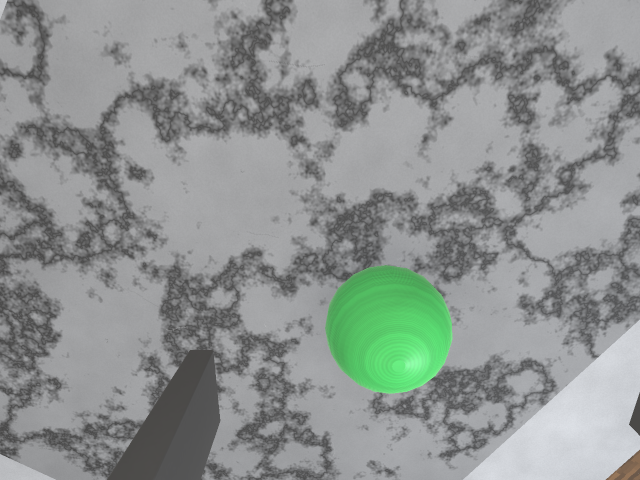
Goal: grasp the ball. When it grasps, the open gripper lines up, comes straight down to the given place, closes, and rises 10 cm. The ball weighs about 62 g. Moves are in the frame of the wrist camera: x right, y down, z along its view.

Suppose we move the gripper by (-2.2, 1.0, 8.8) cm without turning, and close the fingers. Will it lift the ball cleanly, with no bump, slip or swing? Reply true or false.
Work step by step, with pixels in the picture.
Open fingertips: (222, 333) and (425, 334)
Their height above the table: 3.8 cm
Way in: a finger hits the ball at (434, 359).
Answer: false
